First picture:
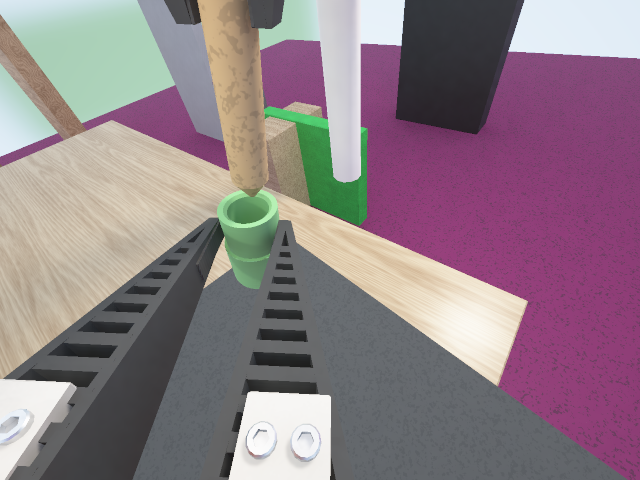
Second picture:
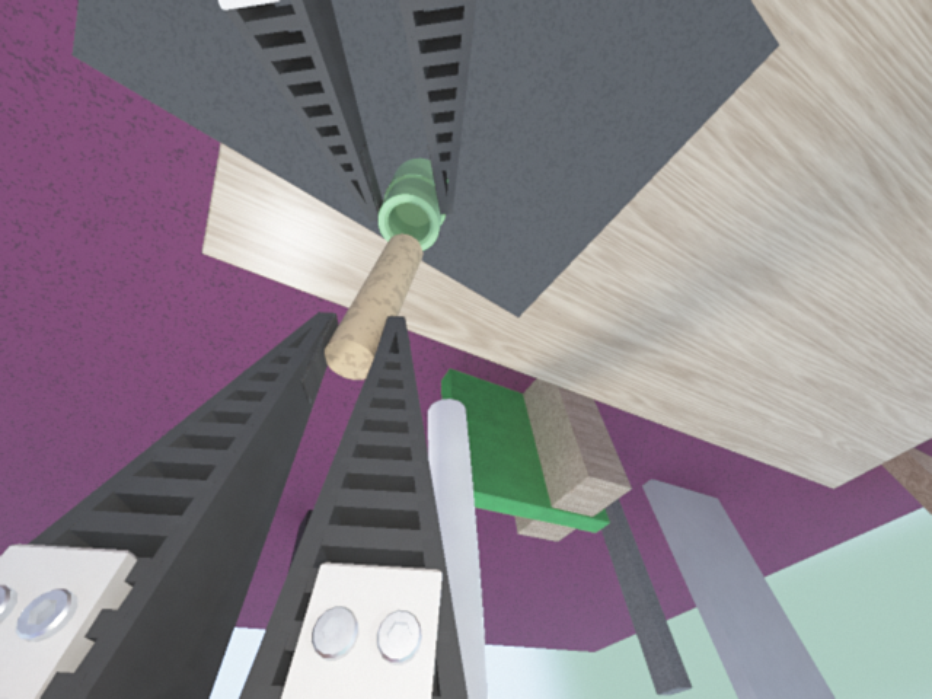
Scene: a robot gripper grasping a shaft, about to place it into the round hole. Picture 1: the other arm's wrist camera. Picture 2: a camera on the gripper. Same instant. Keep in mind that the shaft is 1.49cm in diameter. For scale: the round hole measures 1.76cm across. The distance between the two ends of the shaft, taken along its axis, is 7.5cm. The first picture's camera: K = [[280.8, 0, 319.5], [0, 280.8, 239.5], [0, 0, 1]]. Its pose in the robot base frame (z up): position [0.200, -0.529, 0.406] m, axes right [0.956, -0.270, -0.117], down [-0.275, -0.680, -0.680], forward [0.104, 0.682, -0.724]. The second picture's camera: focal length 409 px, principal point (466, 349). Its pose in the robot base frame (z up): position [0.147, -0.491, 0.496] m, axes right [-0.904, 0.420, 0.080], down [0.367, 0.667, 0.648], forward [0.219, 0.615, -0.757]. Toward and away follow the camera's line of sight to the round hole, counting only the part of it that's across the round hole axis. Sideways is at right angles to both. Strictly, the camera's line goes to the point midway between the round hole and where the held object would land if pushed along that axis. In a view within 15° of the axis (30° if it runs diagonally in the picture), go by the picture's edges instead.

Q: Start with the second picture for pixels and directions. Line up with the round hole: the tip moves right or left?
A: left
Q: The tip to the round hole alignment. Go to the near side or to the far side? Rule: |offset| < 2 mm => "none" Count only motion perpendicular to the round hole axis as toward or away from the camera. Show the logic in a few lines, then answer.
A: The second picture: tip at (409, 241), round hole at (408, 224)
The first picture: tip at (252, 194), round hole at (247, 207)
Let g be the gap along the axis, d the offset away from the second picture's camera, and s the offset to the right in the second picture
s ≈ 2.4 mm
In the second picture it looks 6.1 mm out along the axis: 0.44 g + 0.9 d - 0.01 s = 6.1
In the first picture it looks 4.7 mm out along the axis: 0.77 g + 0.41 d + 0.48 s = 4.7
Solving: g = 1.3 mm, d = 6.2 mm
Final answer: near side
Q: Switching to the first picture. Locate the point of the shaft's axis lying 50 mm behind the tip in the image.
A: (235, 63)
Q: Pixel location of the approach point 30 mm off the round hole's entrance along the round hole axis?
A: (231, 139)
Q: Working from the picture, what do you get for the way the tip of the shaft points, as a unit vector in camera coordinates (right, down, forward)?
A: [-0.08, 0.66, 0.75]
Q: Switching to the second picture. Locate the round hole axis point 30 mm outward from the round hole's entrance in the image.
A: (395, 261)
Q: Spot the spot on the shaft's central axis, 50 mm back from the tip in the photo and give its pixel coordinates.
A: (375, 310)
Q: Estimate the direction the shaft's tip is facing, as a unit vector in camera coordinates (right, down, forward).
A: [0.12, -0.65, 0.75]
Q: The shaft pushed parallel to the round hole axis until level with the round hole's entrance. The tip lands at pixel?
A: (410, 240)
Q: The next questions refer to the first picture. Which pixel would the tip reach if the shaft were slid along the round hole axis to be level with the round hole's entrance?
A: (252, 197)
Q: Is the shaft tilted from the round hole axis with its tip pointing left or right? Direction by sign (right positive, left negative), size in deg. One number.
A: -4
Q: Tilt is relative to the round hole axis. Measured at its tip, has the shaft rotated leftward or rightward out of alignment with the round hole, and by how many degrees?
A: Leftward, 4°
